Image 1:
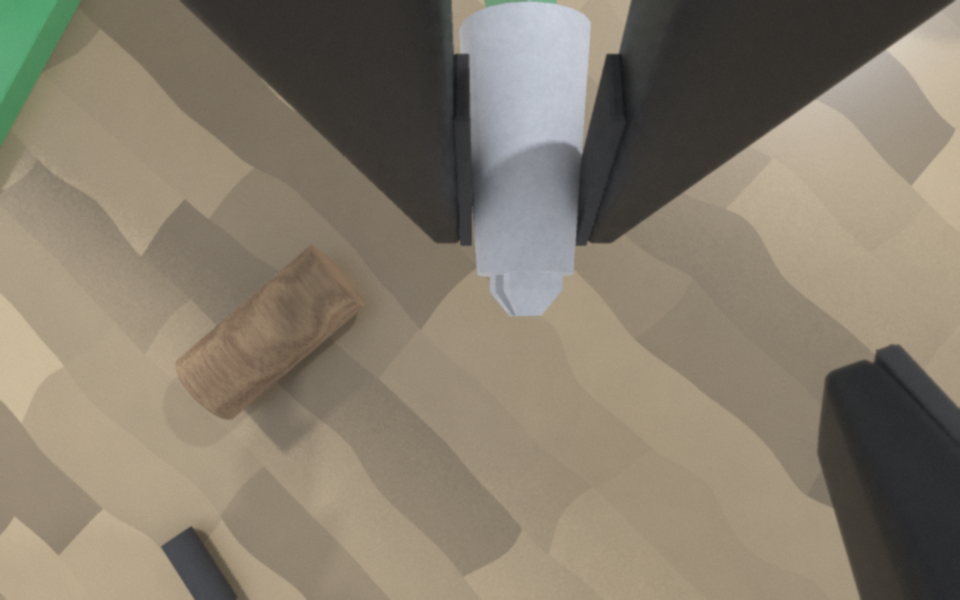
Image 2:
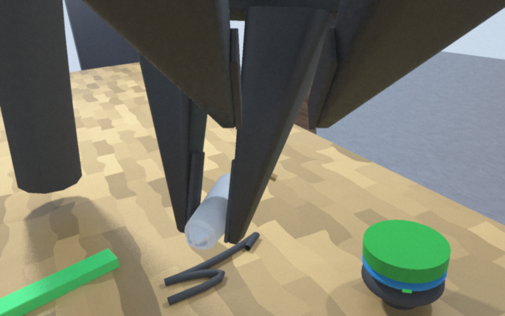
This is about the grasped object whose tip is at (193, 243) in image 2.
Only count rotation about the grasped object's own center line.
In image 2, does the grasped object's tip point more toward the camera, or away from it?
Toward
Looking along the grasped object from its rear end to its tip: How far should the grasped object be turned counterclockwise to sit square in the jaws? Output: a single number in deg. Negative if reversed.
-19.4
